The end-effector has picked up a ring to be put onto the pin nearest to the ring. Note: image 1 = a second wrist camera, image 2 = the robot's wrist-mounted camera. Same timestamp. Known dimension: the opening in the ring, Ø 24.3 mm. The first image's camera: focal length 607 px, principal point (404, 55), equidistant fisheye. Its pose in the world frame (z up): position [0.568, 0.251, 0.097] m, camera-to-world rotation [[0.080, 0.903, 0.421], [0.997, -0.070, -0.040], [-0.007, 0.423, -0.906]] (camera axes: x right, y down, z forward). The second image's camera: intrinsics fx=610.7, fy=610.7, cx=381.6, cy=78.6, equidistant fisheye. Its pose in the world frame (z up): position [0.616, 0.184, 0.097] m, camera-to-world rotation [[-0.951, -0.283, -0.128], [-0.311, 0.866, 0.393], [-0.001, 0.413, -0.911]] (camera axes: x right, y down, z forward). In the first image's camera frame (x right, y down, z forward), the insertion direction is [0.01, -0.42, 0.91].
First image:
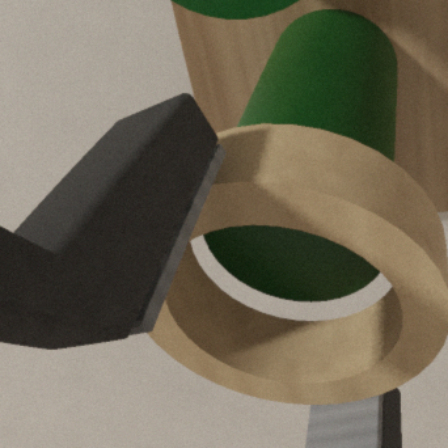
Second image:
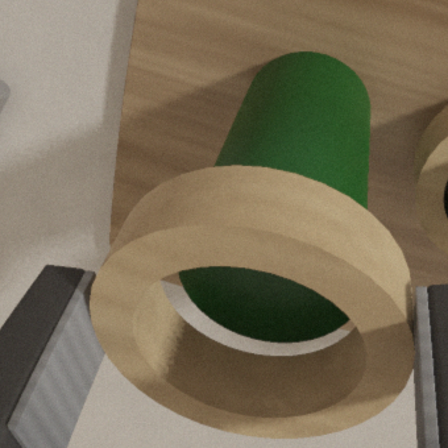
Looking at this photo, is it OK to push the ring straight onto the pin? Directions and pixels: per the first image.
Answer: Yes. It's lined up and straight, so push it straight on.
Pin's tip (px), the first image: (294, 237)
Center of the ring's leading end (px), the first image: (294, 251)
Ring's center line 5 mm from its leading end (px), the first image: (287, 283)
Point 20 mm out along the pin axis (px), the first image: (262, 384)
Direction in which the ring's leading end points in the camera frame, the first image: [0.00, -0.42, 0.91]
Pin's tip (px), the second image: (269, 281)
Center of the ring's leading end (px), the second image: (261, 288)
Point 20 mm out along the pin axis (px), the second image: (239, 425)
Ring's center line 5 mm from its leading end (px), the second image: (254, 320)
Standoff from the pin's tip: 1.4 mm
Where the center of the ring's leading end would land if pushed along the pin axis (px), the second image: (262, 279)
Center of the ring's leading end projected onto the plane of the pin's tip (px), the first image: (295, 242)
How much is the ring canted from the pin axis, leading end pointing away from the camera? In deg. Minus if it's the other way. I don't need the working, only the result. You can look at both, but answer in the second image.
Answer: 0
